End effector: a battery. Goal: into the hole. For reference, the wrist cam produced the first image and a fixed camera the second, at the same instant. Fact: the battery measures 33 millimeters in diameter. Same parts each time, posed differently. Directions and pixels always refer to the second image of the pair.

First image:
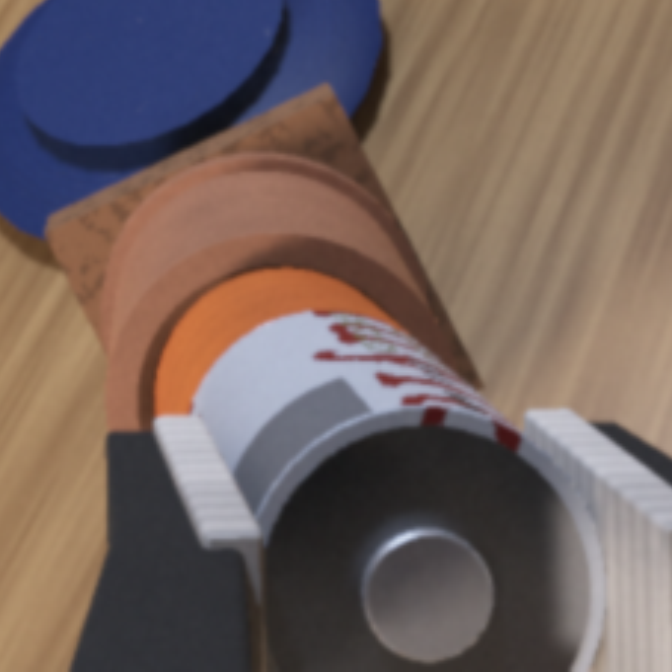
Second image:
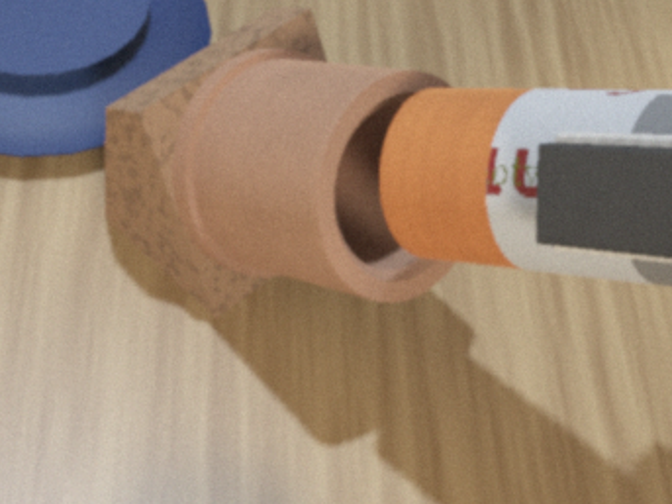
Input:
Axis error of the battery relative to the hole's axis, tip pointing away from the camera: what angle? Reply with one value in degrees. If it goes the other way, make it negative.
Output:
-7
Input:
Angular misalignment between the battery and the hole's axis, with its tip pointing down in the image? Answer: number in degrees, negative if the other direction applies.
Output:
5
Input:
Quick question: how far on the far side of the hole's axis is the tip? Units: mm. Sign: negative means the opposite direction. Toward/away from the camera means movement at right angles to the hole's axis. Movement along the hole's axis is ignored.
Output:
-1

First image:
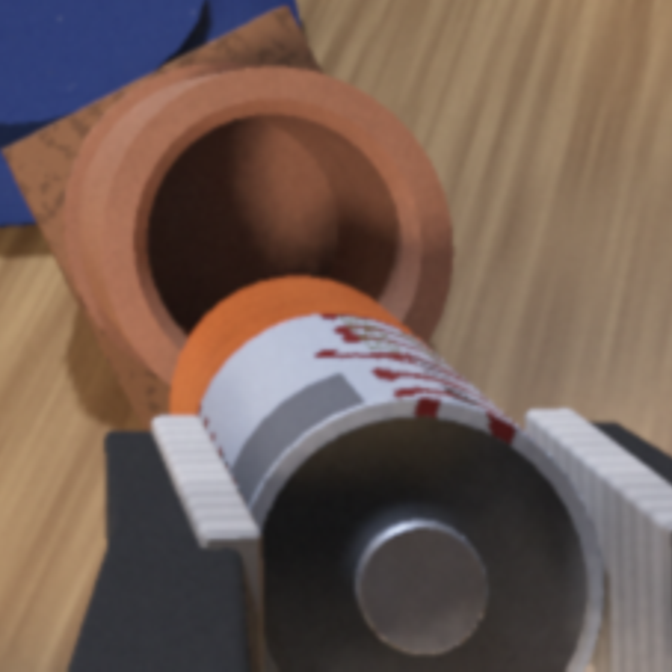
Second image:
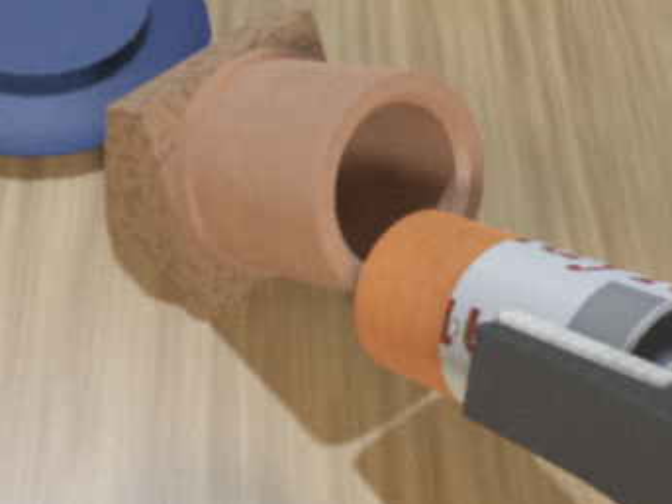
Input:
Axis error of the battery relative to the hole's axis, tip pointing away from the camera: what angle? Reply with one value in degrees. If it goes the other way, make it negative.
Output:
1
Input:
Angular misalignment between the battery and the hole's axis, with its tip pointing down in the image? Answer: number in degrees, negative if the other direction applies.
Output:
-5
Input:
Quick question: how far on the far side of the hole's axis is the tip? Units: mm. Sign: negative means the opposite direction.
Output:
6

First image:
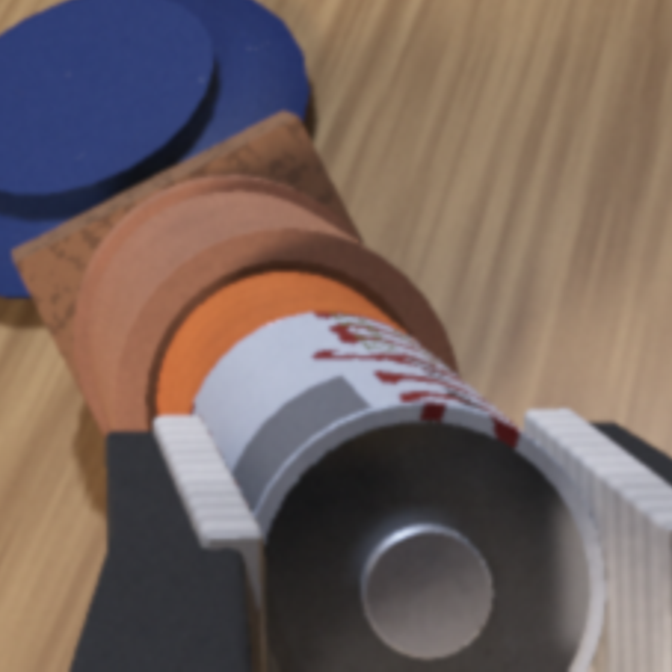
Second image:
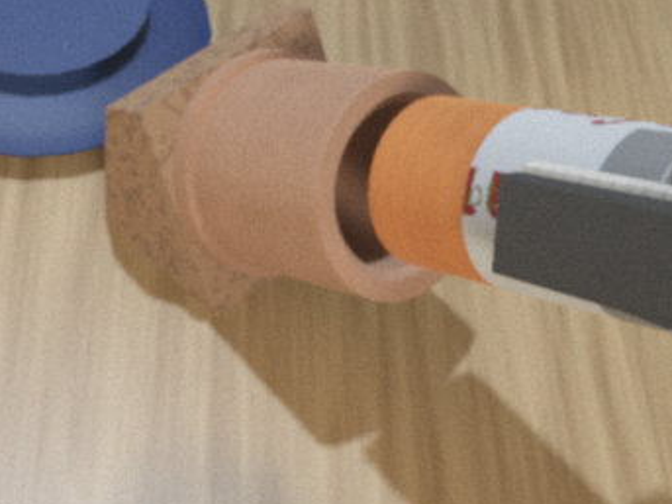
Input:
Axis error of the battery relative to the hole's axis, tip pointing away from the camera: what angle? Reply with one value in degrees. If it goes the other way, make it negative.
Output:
0
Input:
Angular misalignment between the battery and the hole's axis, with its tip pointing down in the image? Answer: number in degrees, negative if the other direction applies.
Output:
-1
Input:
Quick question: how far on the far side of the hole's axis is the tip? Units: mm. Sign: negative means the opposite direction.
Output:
-2

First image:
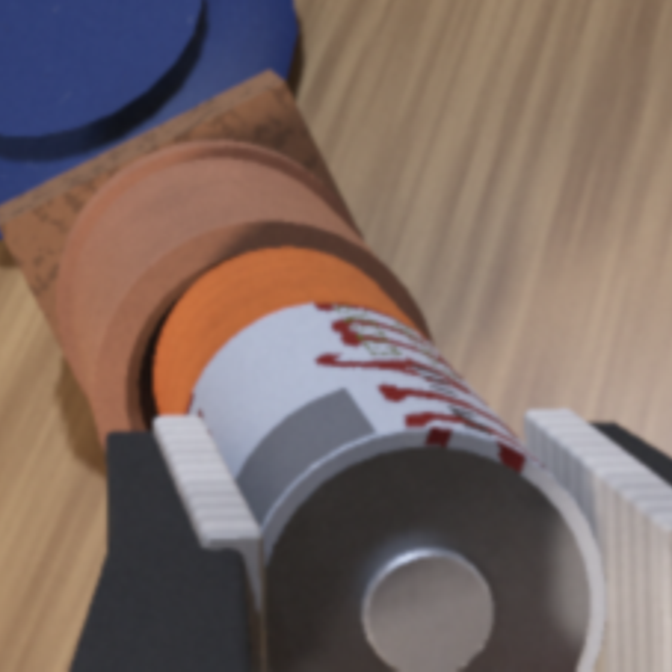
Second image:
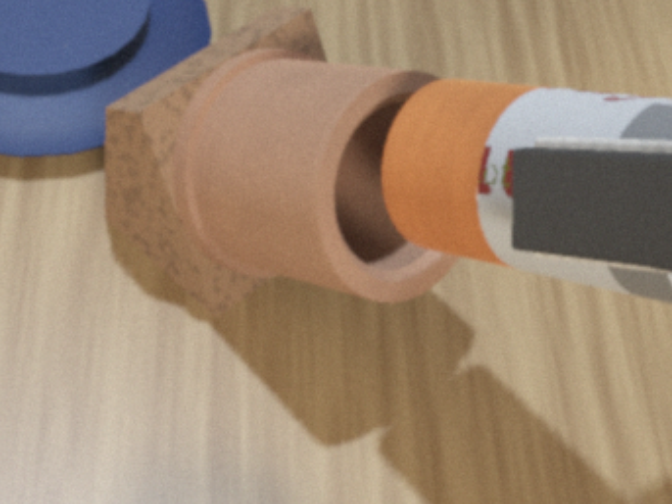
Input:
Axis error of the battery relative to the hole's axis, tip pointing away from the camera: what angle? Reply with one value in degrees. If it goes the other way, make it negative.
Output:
0
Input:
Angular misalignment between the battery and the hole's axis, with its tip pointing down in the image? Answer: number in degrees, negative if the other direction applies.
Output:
0
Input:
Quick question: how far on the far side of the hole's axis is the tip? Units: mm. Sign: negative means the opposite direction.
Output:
-1

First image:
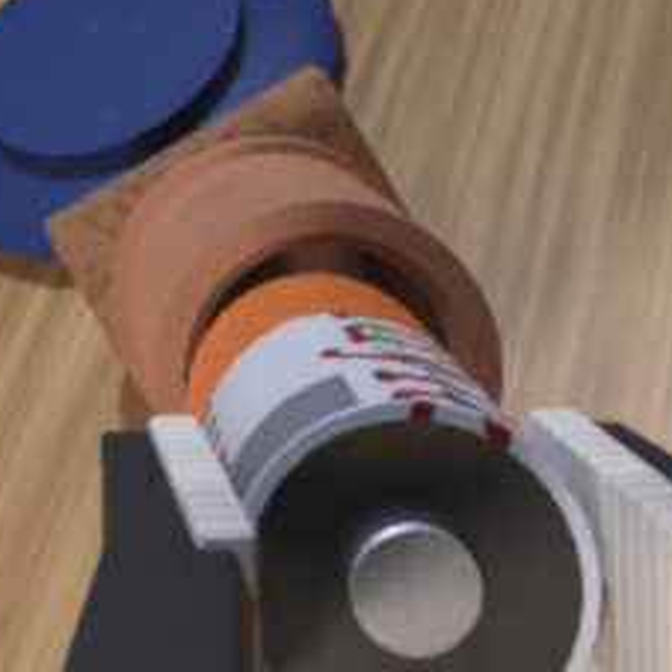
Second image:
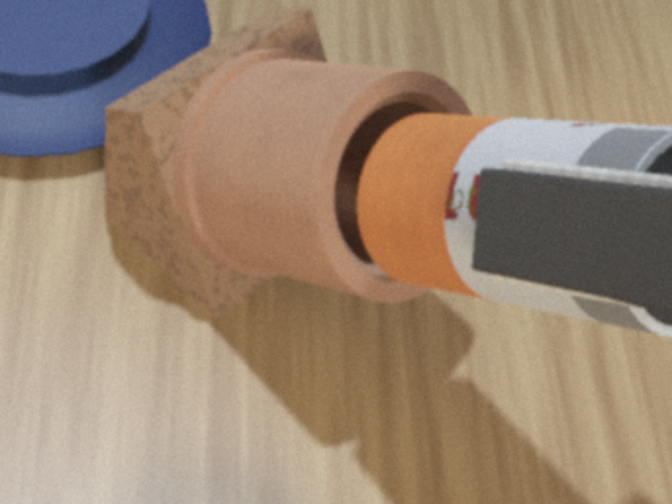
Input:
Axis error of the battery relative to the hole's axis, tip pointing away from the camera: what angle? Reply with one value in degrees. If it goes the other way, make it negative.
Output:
4
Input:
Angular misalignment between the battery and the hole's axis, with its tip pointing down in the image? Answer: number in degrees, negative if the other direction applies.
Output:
2
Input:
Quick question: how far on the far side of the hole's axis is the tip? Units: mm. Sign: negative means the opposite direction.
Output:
-3

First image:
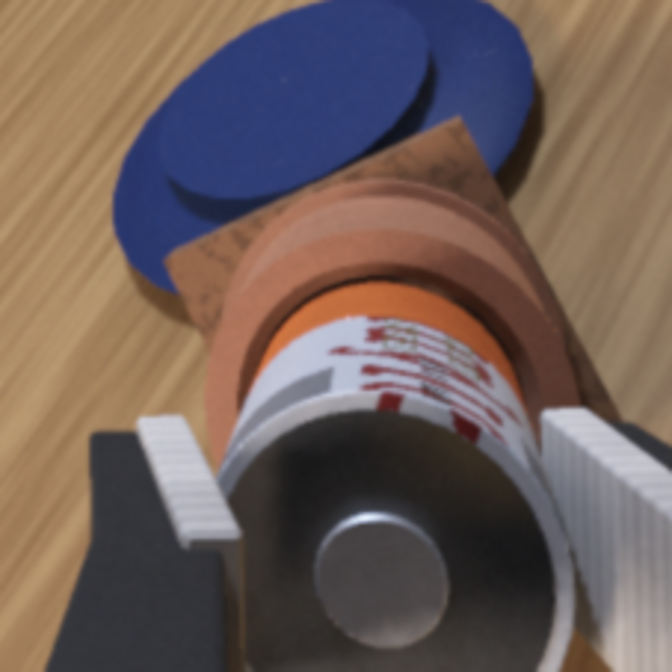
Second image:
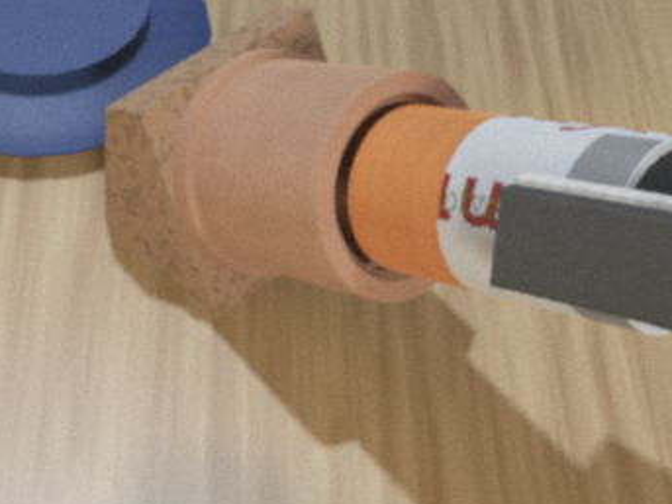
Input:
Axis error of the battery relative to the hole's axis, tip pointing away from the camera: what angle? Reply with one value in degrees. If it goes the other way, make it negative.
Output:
0
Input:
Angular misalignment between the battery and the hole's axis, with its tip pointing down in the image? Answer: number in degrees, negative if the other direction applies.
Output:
0
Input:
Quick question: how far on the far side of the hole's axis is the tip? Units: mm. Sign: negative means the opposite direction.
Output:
0
